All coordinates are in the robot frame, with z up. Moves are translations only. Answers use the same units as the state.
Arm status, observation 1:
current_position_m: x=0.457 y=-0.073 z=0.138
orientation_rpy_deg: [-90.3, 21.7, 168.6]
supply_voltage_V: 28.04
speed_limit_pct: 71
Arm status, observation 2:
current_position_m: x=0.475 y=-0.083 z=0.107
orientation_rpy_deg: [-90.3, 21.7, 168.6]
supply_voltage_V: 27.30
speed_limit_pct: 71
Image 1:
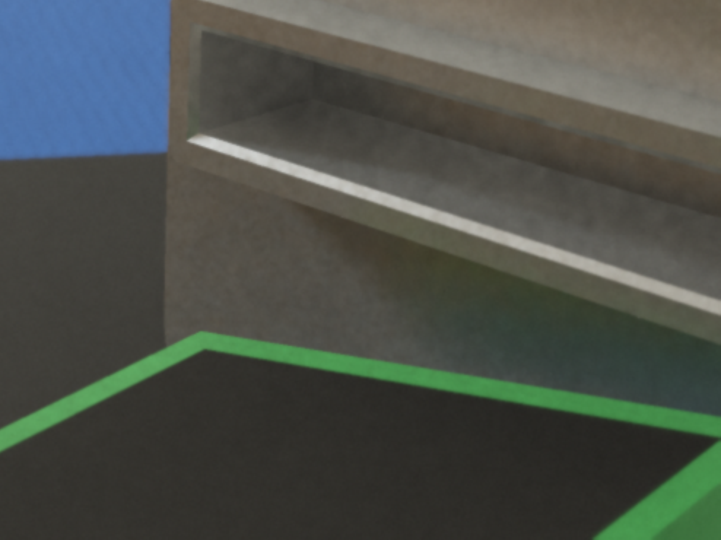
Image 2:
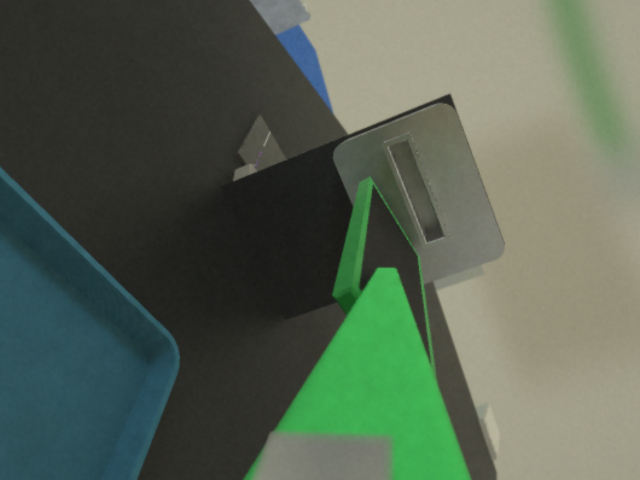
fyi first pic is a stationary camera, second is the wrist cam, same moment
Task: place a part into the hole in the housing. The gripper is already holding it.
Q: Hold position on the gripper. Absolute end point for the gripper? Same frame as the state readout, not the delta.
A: x=0.475 y=-0.083 z=0.107
